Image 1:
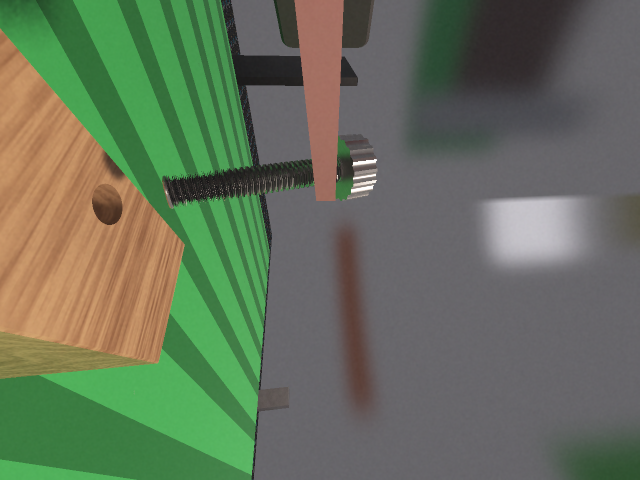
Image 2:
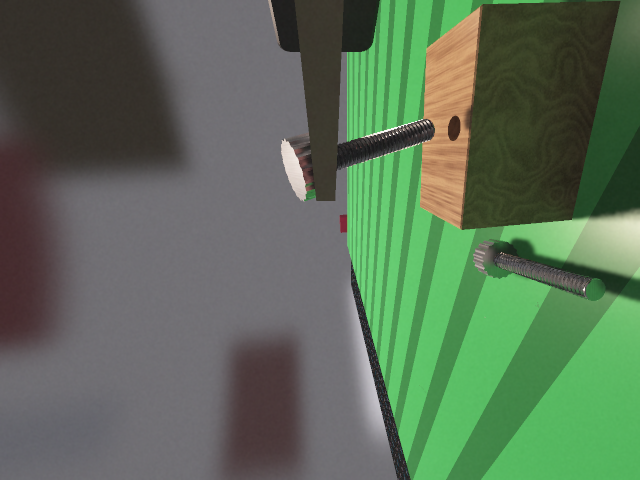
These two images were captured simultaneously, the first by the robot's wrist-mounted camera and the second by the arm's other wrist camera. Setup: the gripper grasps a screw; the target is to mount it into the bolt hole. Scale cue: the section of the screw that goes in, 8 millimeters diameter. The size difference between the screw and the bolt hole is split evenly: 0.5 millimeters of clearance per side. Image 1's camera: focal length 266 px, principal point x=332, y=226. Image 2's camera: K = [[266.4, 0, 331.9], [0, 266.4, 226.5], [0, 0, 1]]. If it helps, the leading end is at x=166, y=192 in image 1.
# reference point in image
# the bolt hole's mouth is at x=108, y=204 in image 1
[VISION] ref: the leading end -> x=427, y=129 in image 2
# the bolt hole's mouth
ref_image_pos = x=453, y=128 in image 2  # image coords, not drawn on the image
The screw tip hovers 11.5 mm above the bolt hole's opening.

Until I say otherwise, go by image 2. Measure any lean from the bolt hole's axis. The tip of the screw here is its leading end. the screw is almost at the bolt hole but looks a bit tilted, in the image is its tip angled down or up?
its tip is angled up.

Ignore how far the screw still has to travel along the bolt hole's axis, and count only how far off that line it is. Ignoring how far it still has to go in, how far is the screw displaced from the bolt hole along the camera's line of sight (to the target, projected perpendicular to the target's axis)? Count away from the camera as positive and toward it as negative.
-2.7 mm

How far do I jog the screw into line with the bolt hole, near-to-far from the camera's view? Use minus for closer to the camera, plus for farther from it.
+2.7 mm

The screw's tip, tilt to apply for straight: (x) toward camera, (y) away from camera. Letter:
x

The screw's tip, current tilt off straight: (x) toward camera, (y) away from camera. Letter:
y
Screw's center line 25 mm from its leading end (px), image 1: x=273, y=178
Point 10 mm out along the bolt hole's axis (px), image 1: x=156, y=202
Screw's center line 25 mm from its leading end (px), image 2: x=369, y=147
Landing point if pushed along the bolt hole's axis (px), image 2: x=457, y=127
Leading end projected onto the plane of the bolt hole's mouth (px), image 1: x=112, y=194
